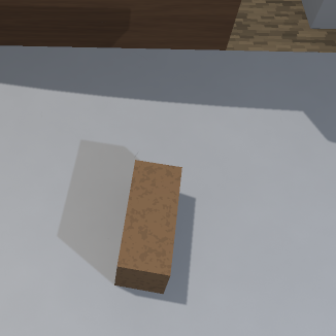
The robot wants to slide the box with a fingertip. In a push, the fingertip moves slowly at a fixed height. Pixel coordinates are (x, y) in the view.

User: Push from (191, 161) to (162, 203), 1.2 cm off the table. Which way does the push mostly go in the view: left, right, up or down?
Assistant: down

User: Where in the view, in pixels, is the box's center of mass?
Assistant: (148, 225)

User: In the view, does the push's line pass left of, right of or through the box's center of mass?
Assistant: Through it

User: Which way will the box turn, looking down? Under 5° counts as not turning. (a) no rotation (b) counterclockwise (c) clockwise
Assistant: a
